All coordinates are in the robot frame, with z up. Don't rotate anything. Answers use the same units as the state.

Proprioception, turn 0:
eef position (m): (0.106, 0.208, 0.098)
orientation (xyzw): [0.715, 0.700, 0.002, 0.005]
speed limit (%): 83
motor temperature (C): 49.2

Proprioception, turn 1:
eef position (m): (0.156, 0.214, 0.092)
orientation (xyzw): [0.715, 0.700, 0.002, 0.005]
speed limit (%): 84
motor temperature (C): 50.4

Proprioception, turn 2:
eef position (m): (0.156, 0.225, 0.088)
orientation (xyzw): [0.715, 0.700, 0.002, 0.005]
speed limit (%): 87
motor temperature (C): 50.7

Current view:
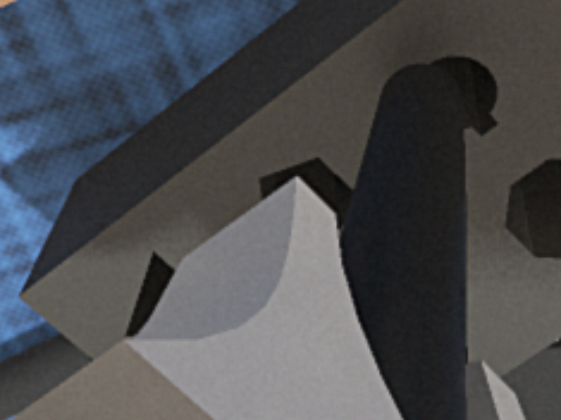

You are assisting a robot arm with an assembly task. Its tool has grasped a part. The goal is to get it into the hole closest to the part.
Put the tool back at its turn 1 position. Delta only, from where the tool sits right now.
(0.000, -0.011, 0.004)
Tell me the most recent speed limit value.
87%
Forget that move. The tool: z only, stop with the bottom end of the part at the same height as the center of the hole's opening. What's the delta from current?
(0.000, 0.000, -0.004)
